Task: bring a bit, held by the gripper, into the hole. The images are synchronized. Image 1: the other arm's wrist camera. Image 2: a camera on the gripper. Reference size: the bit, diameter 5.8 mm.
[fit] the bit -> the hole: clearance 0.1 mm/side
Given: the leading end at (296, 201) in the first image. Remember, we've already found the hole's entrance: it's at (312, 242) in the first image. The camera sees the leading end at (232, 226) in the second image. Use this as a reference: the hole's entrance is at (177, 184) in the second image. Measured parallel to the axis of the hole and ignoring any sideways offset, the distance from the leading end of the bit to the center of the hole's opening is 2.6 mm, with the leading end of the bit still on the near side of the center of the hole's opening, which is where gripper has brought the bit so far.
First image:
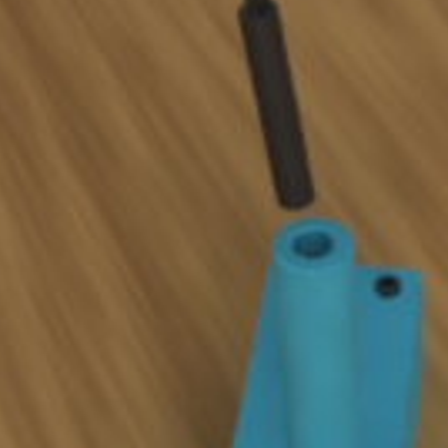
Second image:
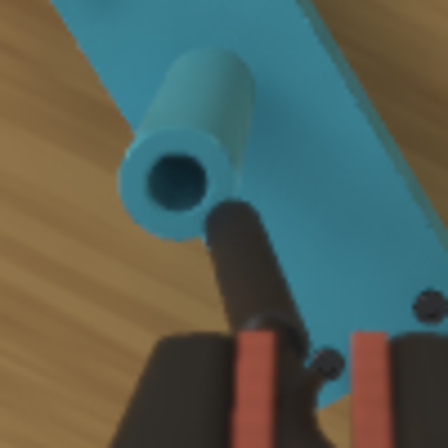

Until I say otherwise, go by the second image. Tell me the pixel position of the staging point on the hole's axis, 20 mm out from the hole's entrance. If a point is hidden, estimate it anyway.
(157, 241)

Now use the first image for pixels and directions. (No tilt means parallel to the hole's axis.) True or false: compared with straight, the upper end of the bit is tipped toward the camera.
False

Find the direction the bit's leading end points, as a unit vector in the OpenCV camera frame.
[0.15, 0.83, 0.53]

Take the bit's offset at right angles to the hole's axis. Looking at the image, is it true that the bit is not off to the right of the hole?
Yes

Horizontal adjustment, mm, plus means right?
1.9 mm

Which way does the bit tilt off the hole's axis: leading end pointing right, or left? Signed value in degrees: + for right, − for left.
+6

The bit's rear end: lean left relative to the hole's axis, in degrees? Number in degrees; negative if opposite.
+6

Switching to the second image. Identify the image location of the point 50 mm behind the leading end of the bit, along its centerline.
(301, 431)

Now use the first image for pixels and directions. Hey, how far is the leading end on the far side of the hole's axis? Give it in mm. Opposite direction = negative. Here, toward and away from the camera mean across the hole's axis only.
+6.3

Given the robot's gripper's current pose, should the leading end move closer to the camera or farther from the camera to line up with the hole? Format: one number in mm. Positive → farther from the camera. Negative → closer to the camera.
-6.3

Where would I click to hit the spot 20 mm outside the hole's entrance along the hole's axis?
(306, 138)

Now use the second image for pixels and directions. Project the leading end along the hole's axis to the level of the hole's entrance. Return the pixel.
(233, 218)

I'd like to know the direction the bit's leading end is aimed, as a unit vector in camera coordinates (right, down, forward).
[-0.14, -0.30, 0.94]

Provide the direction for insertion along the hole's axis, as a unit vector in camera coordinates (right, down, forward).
[0.00, -0.30, 0.95]

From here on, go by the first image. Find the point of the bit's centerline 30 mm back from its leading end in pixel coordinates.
(262, 32)

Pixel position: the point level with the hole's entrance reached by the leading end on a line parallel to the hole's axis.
(297, 214)
